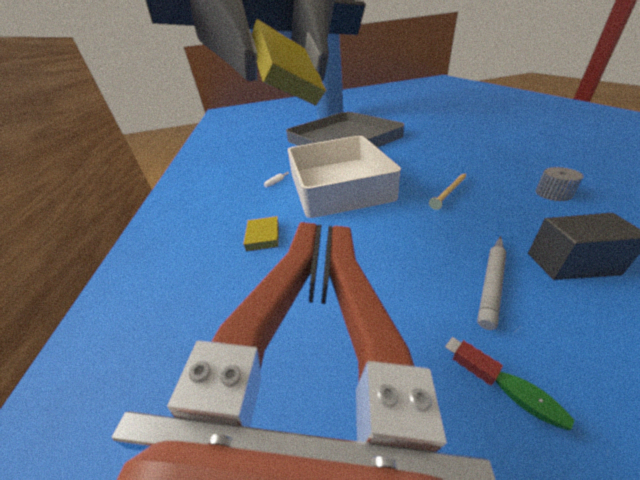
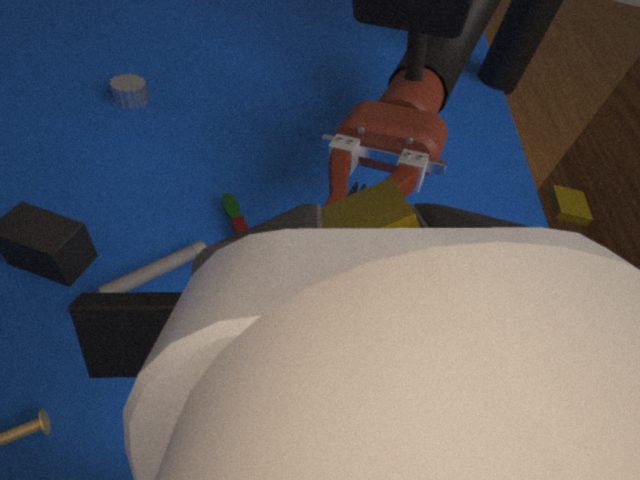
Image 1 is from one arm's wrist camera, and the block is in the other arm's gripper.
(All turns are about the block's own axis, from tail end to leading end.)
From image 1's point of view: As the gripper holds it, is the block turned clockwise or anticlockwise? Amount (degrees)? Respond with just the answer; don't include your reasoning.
Clockwise, 25°
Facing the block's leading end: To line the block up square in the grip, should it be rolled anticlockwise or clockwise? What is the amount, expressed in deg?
Anticlockwise, 25°
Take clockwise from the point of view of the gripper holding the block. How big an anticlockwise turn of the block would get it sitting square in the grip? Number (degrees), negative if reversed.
-25
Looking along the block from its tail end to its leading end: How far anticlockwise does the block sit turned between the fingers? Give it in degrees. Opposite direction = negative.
25
